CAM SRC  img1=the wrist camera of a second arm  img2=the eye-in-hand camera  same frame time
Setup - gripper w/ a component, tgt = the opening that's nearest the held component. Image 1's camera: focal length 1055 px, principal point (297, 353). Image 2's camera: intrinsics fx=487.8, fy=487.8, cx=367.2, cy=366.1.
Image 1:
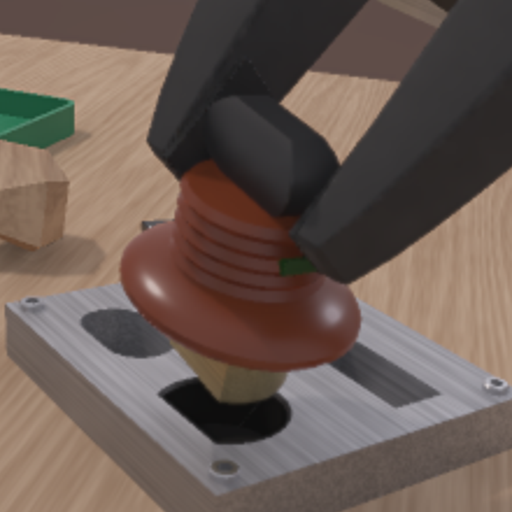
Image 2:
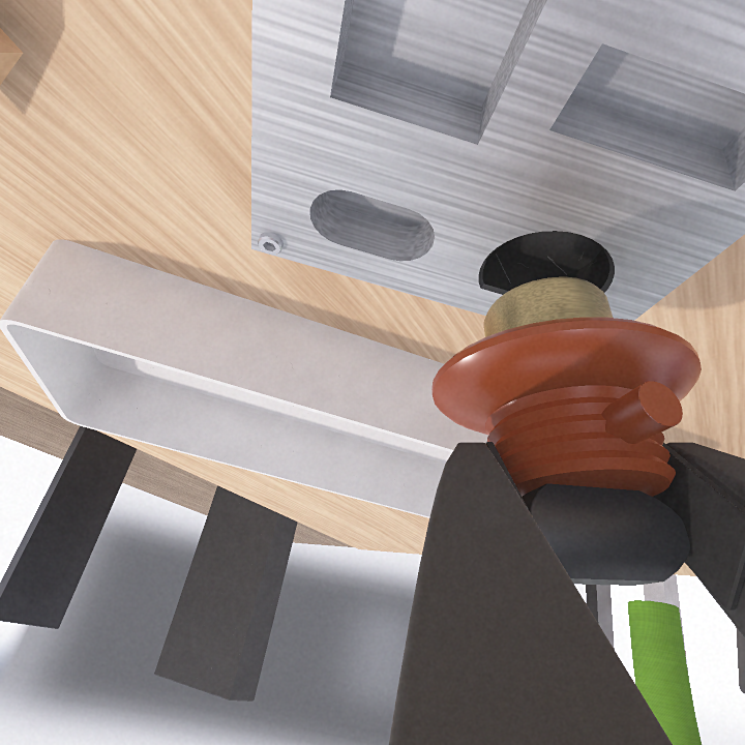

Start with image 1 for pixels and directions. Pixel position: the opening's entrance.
(222, 408)

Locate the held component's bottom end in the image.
(224, 366)

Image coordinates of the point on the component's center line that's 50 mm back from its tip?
(268, 165)

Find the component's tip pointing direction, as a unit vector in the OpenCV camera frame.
[-0.22, 0.82, 0.54]

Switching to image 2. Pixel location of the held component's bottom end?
(543, 313)

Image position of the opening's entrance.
(543, 278)

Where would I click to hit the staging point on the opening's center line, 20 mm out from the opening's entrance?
(543, 343)

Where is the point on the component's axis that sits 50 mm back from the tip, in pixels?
(588, 522)

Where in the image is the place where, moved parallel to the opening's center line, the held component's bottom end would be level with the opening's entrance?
(543, 279)

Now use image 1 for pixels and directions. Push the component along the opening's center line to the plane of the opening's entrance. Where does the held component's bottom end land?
(221, 408)

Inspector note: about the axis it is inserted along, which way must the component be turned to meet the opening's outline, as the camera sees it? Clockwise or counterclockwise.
counterclockwise

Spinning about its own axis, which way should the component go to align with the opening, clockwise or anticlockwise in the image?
It should go anticlockwise.

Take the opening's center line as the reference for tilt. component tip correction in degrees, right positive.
7

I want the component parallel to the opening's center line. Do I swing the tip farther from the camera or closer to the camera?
closer
